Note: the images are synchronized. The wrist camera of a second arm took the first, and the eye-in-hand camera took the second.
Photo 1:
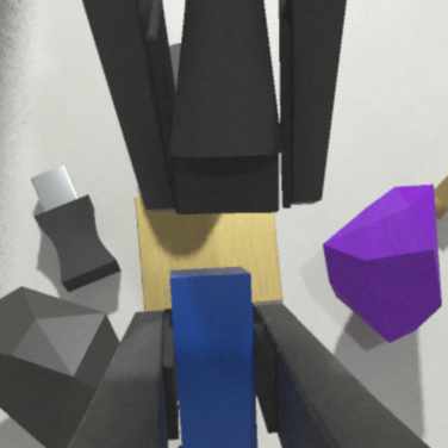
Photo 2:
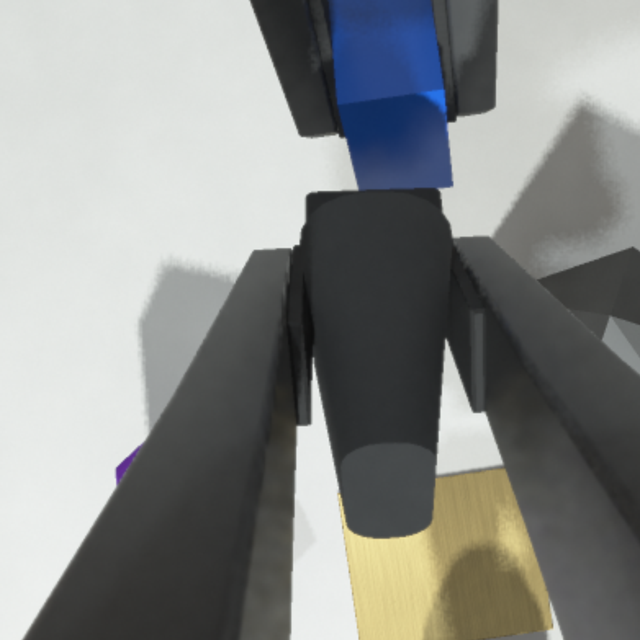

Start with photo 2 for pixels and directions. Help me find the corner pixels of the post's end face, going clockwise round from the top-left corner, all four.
(337, 104), (443, 89), (453, 186), (360, 199)
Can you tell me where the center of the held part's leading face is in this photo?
(374, 251)
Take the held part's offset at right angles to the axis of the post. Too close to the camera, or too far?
Too far.
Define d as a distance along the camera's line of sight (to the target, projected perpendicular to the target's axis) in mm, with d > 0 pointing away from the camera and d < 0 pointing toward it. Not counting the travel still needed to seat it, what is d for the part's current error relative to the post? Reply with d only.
7.8
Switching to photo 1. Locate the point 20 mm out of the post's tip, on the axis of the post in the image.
(201, 163)
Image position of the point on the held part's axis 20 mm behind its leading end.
(229, 95)
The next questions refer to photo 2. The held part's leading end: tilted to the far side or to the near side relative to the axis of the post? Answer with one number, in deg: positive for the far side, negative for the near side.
+8
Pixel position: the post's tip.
(399, 148)
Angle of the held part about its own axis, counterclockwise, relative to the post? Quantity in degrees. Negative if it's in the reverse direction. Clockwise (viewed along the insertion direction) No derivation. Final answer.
-7
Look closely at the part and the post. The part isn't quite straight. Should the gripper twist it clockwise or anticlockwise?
anticlockwise
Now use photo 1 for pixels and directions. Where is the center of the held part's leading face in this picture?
(231, 204)
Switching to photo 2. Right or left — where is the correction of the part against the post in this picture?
Right
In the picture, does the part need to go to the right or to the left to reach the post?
It needs to go to the right.
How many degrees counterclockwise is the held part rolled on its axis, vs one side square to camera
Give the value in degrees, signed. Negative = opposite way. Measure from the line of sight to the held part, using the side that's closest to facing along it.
-1
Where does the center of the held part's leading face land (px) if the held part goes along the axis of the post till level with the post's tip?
(368, 185)
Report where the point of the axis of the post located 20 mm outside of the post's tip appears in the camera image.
(412, 260)
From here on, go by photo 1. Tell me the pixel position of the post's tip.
(208, 271)
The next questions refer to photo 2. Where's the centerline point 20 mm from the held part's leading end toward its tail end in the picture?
(381, 358)
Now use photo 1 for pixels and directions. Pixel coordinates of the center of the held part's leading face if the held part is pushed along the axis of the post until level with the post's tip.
(234, 267)
